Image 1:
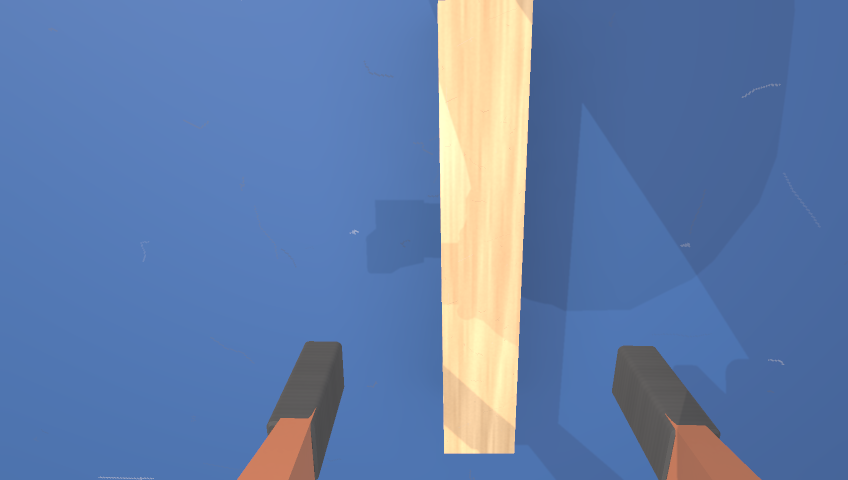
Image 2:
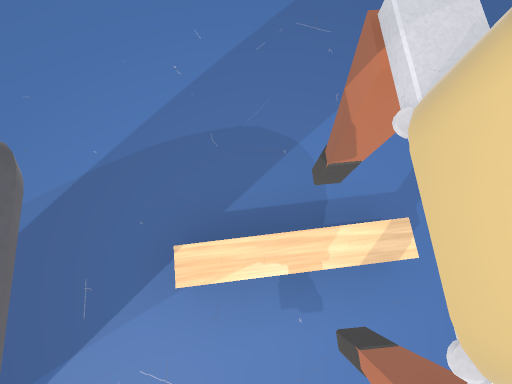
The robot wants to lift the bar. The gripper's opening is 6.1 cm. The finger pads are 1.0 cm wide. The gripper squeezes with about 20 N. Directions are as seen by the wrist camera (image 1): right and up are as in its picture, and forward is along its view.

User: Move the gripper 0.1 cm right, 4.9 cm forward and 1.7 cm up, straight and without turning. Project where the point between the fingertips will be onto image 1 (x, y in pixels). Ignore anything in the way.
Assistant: (465, 276)

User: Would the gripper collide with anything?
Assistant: No.
